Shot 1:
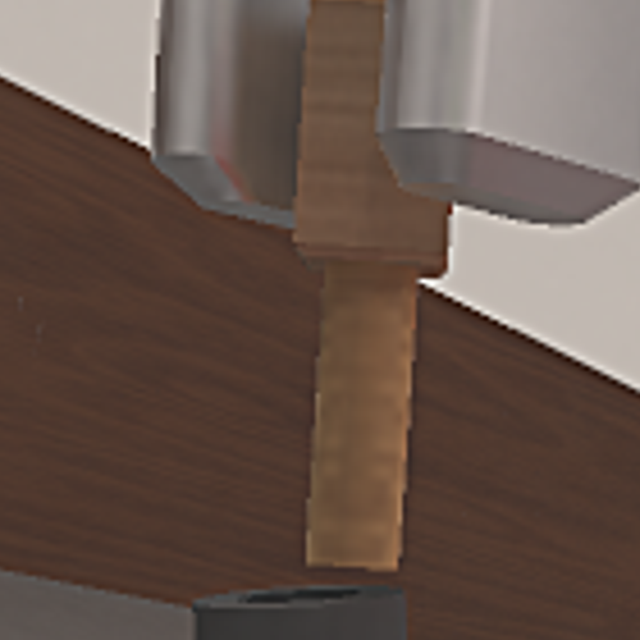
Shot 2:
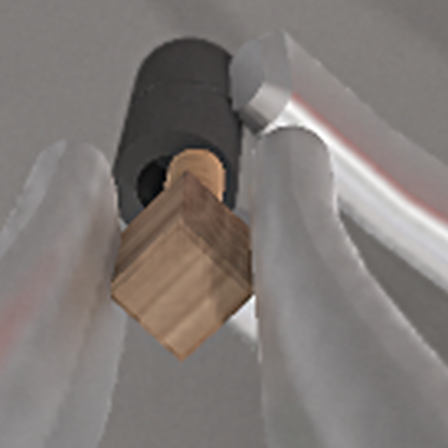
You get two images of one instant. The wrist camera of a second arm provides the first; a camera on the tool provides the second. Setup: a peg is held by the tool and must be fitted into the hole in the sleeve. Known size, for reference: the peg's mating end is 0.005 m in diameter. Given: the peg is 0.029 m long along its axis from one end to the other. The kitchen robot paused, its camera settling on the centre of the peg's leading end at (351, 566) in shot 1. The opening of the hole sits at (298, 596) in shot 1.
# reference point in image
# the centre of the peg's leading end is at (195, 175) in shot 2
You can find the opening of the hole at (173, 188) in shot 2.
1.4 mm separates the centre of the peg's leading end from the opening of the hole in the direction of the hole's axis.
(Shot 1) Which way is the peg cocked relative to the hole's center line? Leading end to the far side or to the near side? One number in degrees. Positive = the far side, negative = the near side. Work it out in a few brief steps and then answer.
If it were straight, the peg would be seen about 85° from end-on
It's seen about 90° from end-on
Its back end leans 90 - 85 = 5° to the far side, so its leading end points to the near side
Final answer: -5
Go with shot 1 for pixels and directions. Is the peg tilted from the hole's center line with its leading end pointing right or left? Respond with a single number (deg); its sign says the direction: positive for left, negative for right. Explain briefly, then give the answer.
Leading end at (351, 566)
20 mm back along its center line: (377, 183)
If it were straight, that would be at (331, 179)
The difference has a component of 46.8 px right
At about 19.16 px/mm, that's 46.8 / 19.16 = 2.4 mm
Its back end leans asin(2.4 / 20) = 7° that way, so its leading end points left
Final answer: +7
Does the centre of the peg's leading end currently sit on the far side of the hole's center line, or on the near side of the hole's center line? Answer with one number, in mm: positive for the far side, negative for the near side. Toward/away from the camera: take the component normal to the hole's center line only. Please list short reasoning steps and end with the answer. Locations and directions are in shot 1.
Shot 1: leading end at (351, 566), hole at (298, 596)
Shot 2: leading end at (195, 175), hole at (173, 188)
Let g be the gap along the axis, d the offset away from shot 1's camera, and s the offset to the right in shot 1
s ≈ 2.9 mm
In shot 1 it looks 1.4 mm out along the axis: 1.0 g + 0.09 d = 1.4
In shot 2 it looks 1.7 mm across the axis (right is positive): -0.85 d + 0.53 s = 1.7
Solving: g = 1.4 mm, d = -0.2 mm
Final answer: -0.2
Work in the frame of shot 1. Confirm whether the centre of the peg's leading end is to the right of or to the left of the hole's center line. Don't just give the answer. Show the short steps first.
Leading end at (351, 566), hole at (298, 596)
Gap along the axis ≈ 1.4 mm
Pushed straight in, it lands at (353, 593)
Its miss has a component of 54.3 px right
Scale that way ≈ 18.55 px/mm
Offset = 54.3 / 18.55 = 2.9 mm
Final answer: Right
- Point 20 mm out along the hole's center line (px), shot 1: (276, 211)
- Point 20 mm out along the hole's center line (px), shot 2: (154, 299)
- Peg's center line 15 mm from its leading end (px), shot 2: (188, 231)
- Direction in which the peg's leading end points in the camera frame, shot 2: [0.02, -0.35, 0.94]
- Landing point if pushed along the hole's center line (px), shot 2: (196, 168)
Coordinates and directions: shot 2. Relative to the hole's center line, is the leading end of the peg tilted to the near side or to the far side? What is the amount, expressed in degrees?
8° to the far side
